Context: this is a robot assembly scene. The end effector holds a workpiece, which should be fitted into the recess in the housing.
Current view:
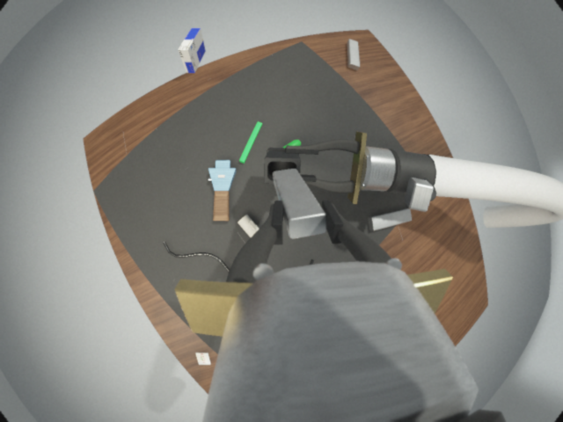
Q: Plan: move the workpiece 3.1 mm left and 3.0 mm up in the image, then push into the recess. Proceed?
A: Not yet. Tilt the workpiece's back end 8 degrees left and 4 degrees up in the image, pivoting on its leading end. Twist it 9 degrees clockwise, as seen from its back end. Then make that move, and push it straight in.
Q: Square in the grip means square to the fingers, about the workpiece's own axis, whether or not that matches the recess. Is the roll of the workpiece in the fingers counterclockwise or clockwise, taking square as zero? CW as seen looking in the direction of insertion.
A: Counterclockwise
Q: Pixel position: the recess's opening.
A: (282, 171)
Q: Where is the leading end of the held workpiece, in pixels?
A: (285, 176)
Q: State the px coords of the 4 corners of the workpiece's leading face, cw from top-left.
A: (273, 172), (296, 168), (297, 181), (274, 184)
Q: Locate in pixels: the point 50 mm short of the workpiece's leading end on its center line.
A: (295, 198)
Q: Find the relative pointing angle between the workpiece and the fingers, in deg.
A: 11 degrees
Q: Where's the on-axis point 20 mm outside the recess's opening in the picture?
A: (281, 176)
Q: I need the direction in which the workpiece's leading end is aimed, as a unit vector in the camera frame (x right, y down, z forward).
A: [-0.13, -0.47, 0.87]
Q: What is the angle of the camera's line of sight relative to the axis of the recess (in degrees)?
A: 14 degrees
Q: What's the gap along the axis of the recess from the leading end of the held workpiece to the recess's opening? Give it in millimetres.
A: Can't tell exactly when looking along the axis: about 0 to 13 mm. A look from the side would help.
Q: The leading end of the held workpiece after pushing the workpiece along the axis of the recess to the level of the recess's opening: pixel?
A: (285, 174)
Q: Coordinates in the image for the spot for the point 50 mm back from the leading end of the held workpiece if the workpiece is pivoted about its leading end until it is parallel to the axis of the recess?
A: (285, 195)
